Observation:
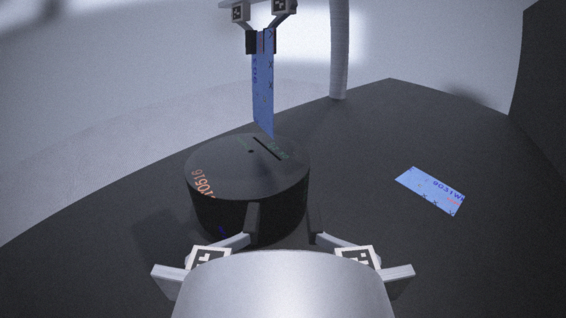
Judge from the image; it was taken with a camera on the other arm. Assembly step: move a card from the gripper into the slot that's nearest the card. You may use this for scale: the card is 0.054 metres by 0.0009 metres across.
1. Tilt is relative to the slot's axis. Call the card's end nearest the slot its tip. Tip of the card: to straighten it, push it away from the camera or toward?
Away

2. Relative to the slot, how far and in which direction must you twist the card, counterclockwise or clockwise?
Twist it 7.5° counterclockwise.

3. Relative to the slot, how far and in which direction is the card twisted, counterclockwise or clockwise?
It's twisted 7.5° clockwise.

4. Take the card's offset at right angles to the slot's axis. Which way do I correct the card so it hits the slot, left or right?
right

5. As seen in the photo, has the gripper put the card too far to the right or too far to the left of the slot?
It has put it too far to the left.

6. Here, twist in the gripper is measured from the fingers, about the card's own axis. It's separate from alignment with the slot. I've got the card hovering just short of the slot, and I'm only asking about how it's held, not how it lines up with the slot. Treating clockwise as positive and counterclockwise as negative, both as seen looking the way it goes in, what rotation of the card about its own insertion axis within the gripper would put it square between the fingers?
-22.8°
